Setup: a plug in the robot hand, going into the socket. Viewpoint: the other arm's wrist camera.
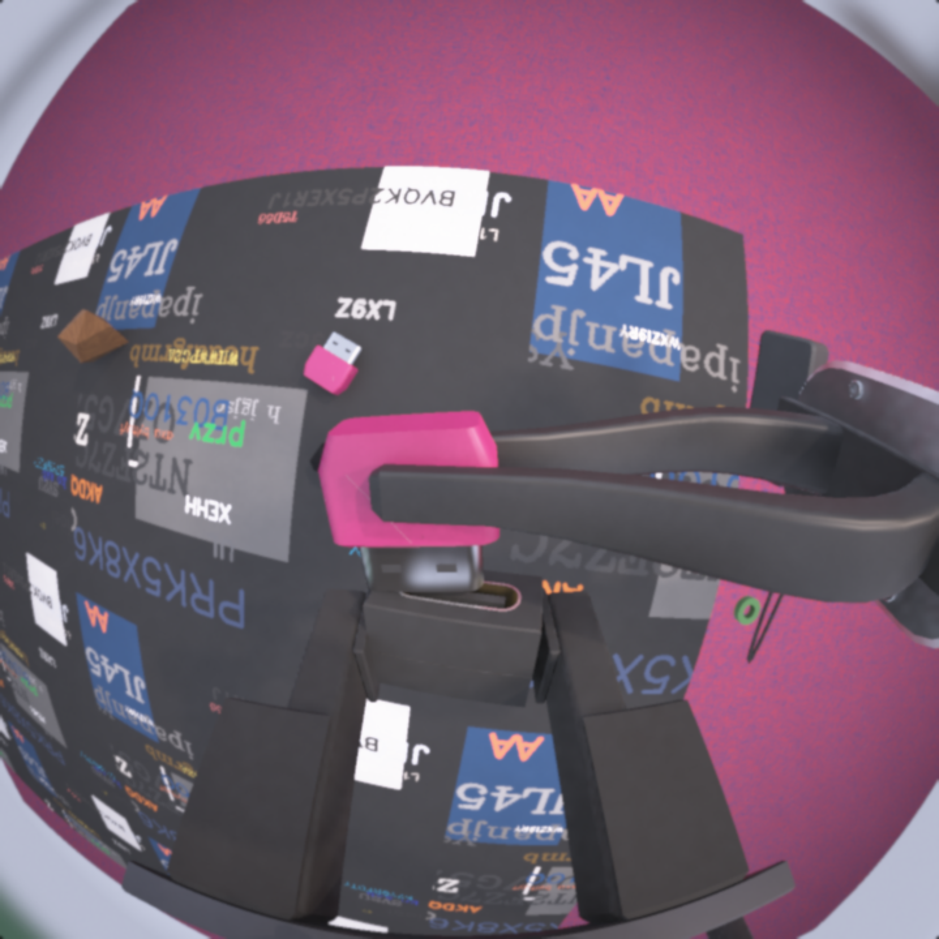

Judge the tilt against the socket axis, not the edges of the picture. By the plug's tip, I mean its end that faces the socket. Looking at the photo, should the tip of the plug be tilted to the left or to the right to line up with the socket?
To the left.

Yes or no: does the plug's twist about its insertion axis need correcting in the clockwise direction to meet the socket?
Yes

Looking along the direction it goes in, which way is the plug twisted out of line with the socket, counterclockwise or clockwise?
It's twisted 8° counterclockwise out of line.

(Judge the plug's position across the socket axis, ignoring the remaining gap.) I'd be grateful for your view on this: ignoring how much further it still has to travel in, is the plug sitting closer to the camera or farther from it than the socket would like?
farther

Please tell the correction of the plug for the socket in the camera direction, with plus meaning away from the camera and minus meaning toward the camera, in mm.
-1 mm

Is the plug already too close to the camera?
No

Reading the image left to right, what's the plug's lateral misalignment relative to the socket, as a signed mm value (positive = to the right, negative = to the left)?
-7 mm

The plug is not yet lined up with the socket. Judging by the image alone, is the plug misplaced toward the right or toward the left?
Toward the left
